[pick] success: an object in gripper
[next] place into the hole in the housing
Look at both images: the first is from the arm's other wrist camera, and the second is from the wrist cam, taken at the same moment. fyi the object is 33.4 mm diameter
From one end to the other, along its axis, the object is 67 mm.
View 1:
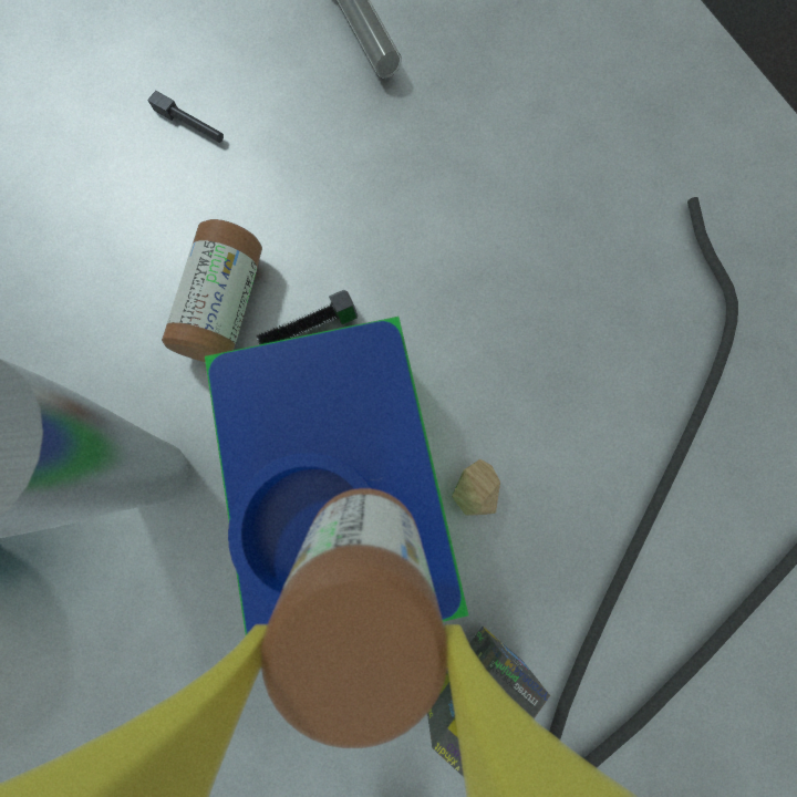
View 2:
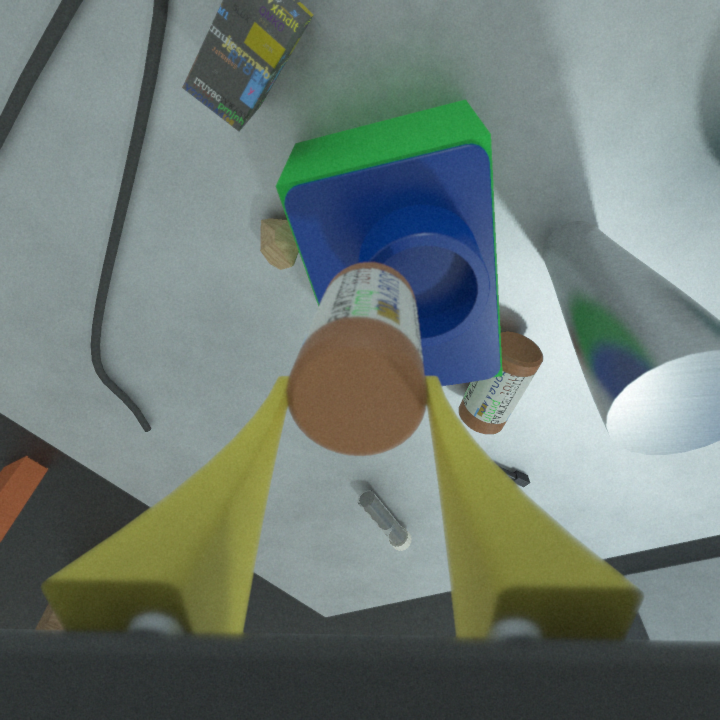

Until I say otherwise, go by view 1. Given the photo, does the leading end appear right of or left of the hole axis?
right
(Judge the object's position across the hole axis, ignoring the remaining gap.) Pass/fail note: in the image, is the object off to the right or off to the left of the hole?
Off to the right
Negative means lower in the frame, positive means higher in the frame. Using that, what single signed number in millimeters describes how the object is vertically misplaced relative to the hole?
-2.7 mm
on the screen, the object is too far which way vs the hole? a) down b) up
a
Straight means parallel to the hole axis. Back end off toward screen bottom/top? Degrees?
Toward screen bottom, 14°
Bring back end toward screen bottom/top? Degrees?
Toward screen top, 14°
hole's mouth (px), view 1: (304, 530)
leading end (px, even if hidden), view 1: (364, 540)
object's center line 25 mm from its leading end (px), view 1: (361, 571)
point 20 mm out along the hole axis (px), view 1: (292, 533)
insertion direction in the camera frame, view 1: [0.00, 0.21, 0.98]
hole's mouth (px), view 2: (422, 295)
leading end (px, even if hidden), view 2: (369, 306)
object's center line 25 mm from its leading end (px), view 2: (365, 333)
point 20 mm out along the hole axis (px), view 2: (427, 326)
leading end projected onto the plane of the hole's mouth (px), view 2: (369, 290)
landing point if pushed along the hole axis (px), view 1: (366, 538)
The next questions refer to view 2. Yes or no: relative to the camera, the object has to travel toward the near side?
No
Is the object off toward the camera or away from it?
toward
